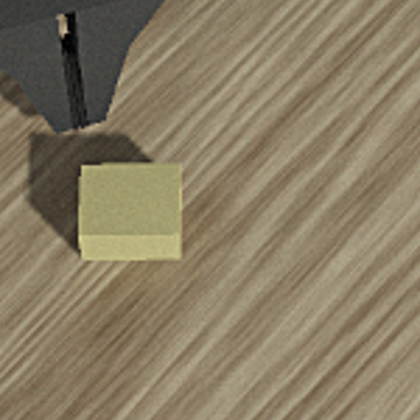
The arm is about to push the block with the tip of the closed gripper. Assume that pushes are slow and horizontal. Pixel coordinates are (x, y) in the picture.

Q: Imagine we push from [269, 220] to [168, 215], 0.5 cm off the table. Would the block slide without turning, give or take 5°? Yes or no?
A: Yes
